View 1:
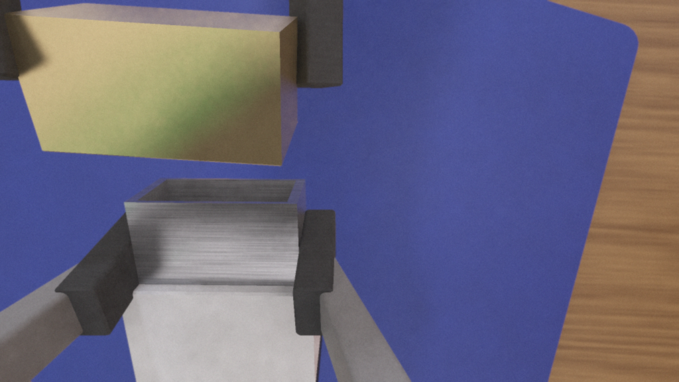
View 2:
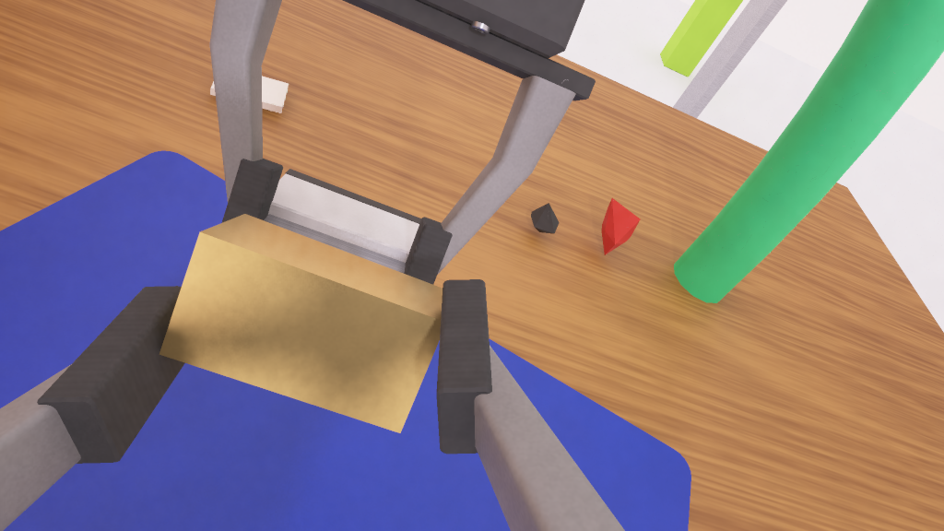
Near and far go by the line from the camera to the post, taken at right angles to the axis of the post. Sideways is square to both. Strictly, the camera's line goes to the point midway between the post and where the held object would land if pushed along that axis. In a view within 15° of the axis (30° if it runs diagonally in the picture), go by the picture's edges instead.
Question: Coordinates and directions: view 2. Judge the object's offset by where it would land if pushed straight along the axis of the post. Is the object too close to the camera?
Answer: Yes.
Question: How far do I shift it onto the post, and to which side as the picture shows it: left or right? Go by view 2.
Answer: 3.3 mm to the left
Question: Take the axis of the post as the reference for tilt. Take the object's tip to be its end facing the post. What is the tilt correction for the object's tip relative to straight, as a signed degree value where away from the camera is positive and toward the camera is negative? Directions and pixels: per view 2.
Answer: -10°
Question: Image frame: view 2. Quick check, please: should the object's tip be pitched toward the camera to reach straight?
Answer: Yes
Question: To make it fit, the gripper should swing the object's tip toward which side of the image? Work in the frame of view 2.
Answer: Left
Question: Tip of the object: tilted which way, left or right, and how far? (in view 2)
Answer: 4° to the right
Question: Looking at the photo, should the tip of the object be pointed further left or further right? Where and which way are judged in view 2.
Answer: It should be pointed further left.
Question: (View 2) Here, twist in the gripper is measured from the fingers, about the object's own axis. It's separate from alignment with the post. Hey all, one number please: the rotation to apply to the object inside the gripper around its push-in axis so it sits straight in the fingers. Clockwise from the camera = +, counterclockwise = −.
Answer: -24°
